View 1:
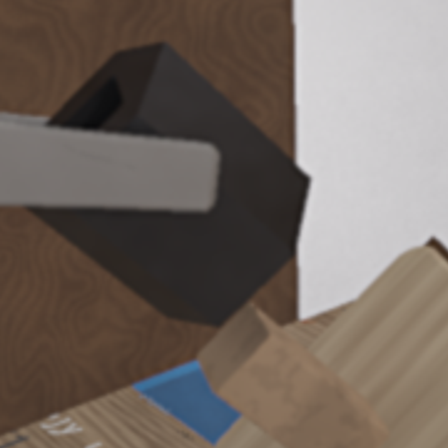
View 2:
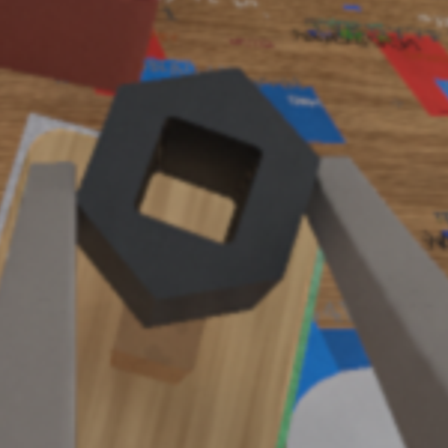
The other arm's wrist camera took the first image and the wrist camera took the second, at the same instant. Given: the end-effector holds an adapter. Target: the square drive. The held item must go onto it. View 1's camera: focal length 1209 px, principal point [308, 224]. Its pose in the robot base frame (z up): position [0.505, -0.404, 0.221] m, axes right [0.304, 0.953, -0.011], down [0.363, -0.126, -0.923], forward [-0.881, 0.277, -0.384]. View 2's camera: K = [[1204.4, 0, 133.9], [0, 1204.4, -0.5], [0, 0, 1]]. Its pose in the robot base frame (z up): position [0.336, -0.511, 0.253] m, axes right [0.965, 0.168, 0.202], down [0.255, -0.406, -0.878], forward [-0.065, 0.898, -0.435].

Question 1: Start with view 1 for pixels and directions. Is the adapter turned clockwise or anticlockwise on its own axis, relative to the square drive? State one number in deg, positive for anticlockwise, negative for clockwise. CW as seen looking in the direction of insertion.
-5

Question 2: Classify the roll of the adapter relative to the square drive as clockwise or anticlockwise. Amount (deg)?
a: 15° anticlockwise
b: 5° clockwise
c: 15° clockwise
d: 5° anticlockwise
b

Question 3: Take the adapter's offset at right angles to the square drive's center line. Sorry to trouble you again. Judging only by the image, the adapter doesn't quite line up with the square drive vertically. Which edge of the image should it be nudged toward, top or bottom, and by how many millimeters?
Bottom, 12.3 mm

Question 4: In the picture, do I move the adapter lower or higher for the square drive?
Move it lower in the picture.

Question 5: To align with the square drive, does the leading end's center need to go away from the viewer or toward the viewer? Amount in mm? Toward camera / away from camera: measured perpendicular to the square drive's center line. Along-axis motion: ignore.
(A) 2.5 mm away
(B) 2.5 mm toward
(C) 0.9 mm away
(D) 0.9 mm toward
C

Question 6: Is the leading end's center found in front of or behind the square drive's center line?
In front
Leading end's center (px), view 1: [240, 250]
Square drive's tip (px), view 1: [232, 346]
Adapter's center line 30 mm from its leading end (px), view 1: [95, 127]
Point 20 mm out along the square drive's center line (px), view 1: [140, 273]
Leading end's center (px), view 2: [180, 227]
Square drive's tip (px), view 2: [163, 319]
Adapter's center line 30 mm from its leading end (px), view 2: [197, 181]
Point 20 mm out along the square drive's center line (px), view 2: [171, 301]
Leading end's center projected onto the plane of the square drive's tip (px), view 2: [176, 239]
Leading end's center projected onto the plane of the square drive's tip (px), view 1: [284, 287]
